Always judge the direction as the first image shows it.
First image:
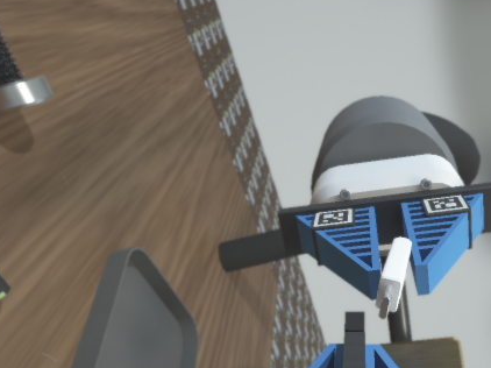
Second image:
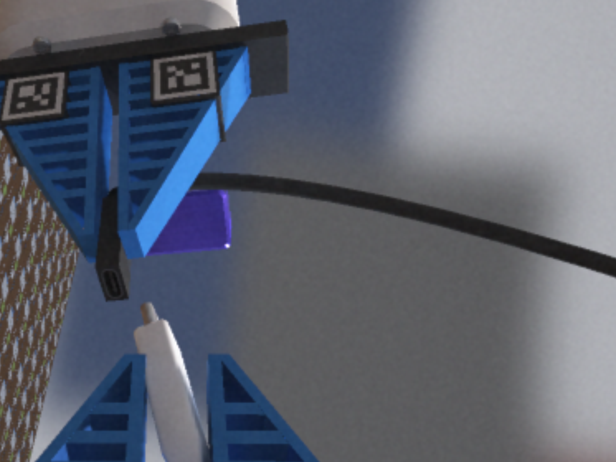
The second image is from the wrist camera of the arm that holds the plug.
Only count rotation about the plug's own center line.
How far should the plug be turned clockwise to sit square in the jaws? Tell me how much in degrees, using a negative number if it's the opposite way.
-15
